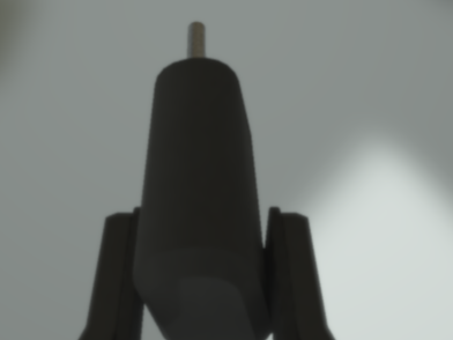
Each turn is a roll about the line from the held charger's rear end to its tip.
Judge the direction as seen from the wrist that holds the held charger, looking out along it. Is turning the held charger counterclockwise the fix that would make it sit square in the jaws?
No
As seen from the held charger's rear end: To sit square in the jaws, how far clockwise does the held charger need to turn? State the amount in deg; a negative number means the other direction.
12
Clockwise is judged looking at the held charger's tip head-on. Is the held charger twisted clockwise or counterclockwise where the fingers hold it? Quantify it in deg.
12° clockwise
